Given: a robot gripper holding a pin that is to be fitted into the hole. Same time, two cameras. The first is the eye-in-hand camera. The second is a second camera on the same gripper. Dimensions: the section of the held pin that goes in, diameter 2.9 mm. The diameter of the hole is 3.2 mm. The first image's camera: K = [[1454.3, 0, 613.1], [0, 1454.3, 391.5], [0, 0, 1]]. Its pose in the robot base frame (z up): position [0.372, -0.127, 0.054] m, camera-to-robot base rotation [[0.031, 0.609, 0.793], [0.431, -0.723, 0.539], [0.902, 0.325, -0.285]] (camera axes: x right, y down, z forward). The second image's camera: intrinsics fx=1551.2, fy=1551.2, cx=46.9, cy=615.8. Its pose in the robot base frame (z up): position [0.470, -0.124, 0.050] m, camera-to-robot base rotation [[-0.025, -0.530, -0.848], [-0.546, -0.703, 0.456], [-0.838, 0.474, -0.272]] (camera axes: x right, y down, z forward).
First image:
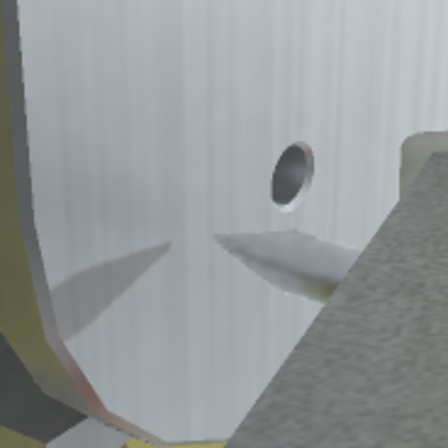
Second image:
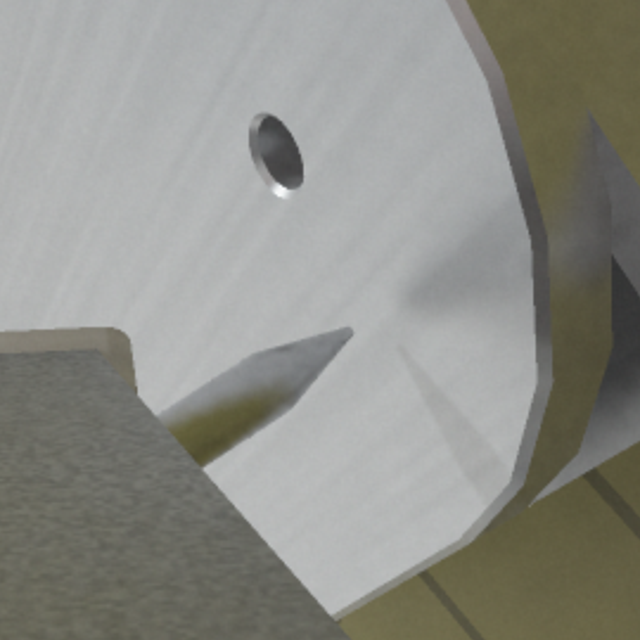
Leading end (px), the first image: (216, 237)
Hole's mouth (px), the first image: (293, 177)
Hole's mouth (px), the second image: (275, 156)
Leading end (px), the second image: (350, 330)
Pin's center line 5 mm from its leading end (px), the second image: (256, 391)
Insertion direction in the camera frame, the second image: [0.84, -0.47, 0.27]
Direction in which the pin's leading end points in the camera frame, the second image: [0.82, -0.54, 0.20]
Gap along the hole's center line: 1 mm
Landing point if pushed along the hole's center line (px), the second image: (376, 316)
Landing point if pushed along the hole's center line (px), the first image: (191, 229)

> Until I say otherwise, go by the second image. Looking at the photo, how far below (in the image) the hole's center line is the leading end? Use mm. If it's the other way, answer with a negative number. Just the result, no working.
8

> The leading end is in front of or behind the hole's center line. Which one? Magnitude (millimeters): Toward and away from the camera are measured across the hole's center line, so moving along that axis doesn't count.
2 mm in front

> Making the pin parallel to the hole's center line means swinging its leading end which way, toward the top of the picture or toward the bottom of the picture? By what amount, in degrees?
4.6° down

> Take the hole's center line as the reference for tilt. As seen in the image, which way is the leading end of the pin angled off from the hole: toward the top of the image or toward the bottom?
top

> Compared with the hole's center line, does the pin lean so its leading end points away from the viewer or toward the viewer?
Toward

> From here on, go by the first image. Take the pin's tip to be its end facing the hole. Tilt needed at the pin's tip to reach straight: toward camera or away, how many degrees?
Toward, 5.4°
